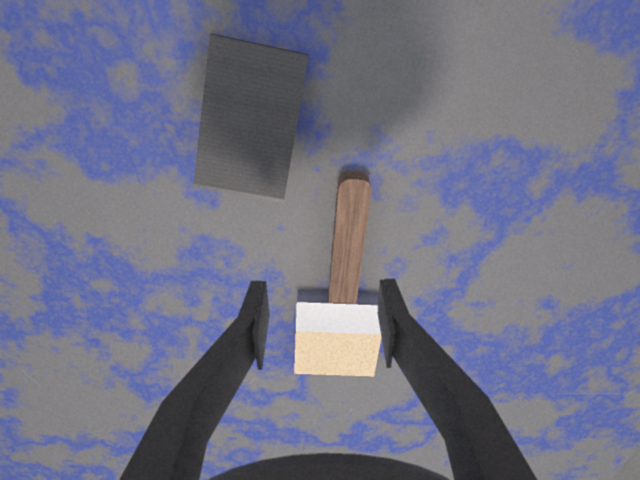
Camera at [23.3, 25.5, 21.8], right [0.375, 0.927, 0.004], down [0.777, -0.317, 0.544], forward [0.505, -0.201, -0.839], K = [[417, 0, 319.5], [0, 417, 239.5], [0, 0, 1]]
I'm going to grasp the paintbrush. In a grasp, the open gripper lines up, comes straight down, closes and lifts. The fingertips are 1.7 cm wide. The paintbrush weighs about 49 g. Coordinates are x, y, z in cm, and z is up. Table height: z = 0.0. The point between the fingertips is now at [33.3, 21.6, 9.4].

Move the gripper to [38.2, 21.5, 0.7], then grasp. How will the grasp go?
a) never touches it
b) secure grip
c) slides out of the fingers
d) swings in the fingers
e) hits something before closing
b

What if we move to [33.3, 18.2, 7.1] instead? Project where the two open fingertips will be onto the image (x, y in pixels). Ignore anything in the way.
[206, 285] and [301, 284]

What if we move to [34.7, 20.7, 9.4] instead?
[263, 328] and [368, 326]

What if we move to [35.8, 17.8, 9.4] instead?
[214, 362] and [312, 361]

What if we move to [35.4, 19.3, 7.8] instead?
[245, 321] and [339, 320]
